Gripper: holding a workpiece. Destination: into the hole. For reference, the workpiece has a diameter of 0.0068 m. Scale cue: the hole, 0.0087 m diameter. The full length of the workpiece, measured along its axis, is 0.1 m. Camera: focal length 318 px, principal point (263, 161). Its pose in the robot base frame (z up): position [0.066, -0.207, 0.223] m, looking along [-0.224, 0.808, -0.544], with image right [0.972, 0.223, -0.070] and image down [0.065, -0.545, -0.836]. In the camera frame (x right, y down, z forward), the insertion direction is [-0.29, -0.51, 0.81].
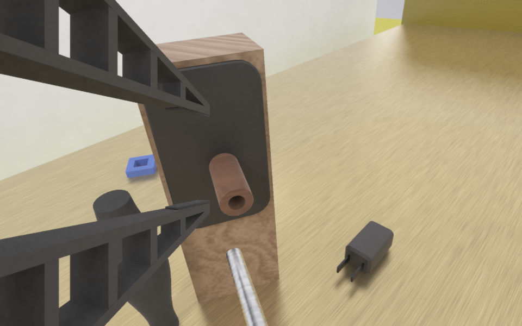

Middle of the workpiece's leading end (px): (233, 254)
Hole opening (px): (236, 202)
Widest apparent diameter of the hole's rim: 18 px
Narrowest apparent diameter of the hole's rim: 13 px
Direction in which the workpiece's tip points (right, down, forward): [-0.31, -0.45, 0.84]
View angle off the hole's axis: 40°

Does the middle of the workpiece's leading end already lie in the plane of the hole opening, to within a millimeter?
No
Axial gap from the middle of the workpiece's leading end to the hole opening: 26 mm
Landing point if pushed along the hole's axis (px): (222, 215)
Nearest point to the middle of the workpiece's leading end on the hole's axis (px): (250, 240)

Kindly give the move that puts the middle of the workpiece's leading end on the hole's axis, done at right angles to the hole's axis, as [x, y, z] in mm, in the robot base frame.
[6.9, 3.9, 5.8]

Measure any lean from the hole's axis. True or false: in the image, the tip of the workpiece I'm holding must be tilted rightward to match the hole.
True

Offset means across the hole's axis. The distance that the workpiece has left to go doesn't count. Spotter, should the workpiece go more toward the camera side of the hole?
Yes

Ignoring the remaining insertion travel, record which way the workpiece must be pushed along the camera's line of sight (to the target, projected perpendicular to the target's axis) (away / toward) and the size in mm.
Toward, 5 mm

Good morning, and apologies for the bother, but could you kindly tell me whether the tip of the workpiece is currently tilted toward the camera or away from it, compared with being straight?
Away

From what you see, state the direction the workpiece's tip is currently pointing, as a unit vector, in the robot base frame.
[-0.52, 0.85, -0.05]

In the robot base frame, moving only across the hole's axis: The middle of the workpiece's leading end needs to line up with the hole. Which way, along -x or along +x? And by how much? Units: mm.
+x, 7 mm
